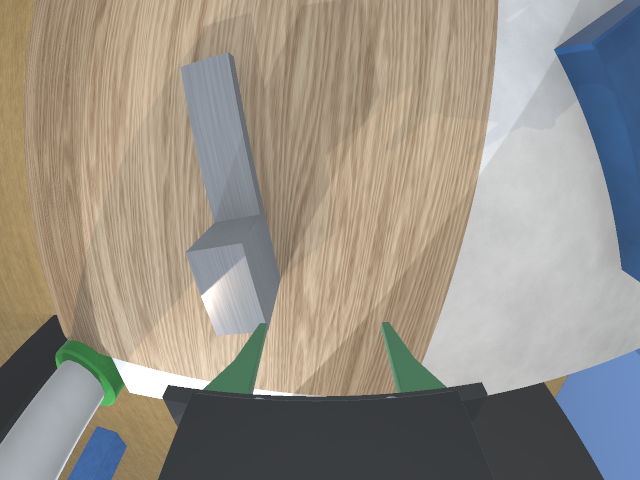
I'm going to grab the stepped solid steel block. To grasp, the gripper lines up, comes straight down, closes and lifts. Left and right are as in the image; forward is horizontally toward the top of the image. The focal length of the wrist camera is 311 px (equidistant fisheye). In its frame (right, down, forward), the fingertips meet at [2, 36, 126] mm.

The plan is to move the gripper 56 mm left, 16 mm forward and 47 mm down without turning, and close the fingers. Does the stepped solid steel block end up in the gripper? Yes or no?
Yes

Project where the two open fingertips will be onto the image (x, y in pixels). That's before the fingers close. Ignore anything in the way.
[182, 246] and [264, 245]

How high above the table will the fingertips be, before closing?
49 mm
